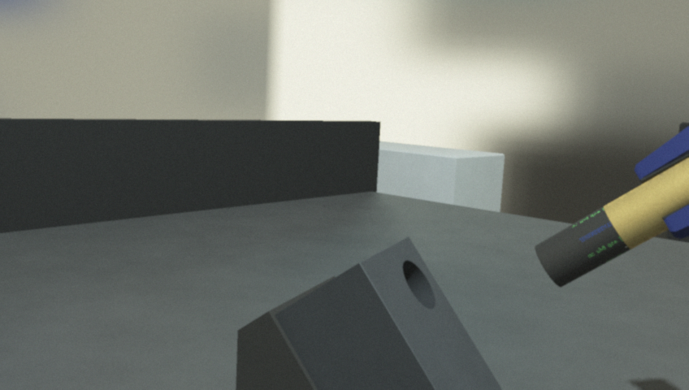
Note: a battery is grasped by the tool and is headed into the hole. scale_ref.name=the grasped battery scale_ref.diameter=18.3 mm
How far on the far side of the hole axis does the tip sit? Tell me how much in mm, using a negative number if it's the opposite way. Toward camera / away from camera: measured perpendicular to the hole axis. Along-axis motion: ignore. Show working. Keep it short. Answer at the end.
Tip at [547, 266], hole at [419, 284]
Gap along the axis ≈ 40.9 mm
Pushed straight in, it lands at [459, 314]
Its miss has a component of 19.6 px to the far side
Scale that way ≈ 0.89 px/mm
Offset = 19.6 / 0.89 = 22.0 mm
So: 22.0
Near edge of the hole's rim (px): [409, 288]
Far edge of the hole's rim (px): [427, 280]
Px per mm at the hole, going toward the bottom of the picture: 2.7
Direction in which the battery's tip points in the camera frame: [-0.77, 0.52, 0.37]
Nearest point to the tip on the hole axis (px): [511, 231]
